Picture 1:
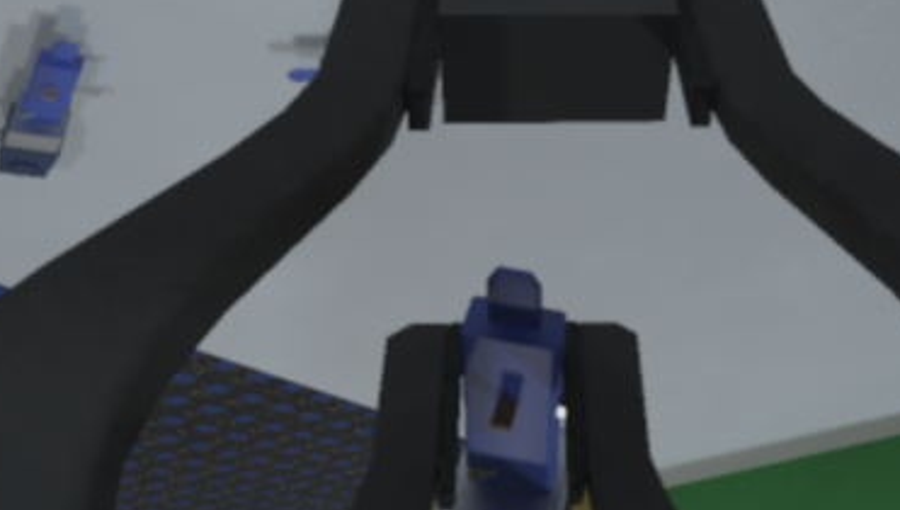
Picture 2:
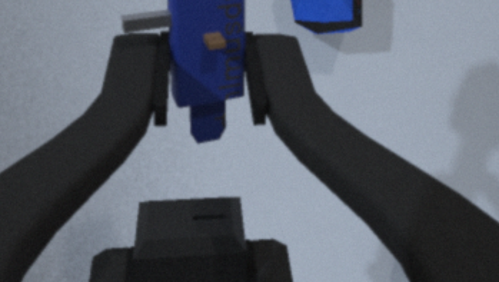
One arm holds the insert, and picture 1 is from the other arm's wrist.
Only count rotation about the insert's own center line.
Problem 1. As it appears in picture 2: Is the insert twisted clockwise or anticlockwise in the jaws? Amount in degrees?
14° anticlockwise
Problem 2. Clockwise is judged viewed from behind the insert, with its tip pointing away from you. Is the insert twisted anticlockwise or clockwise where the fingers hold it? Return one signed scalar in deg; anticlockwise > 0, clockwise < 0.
14
